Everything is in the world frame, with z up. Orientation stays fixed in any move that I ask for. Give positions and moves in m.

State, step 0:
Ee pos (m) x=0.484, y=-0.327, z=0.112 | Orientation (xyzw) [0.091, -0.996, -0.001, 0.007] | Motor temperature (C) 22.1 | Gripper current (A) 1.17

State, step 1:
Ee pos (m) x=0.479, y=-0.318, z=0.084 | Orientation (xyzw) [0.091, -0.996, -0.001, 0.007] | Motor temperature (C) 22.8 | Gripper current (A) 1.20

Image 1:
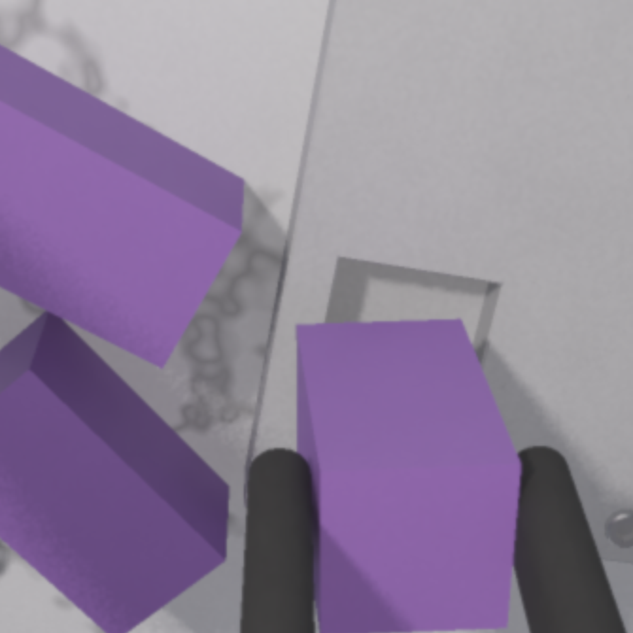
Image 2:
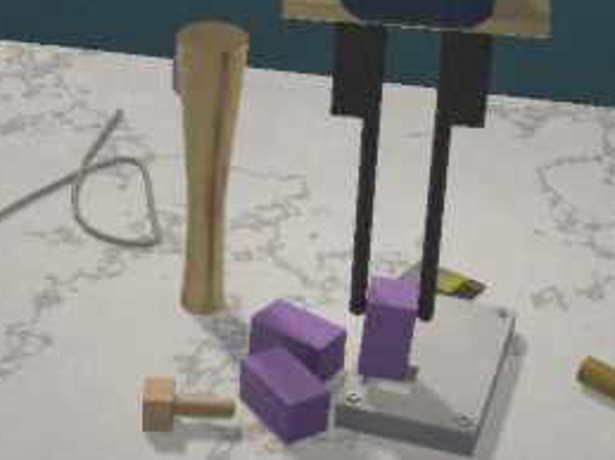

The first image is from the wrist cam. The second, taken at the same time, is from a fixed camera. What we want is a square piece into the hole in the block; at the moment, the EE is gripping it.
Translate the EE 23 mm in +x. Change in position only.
x=0.023, y=0.000, z=0.000
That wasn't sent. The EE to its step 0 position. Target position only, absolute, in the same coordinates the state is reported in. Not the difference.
x=0.484, y=-0.327, z=0.112
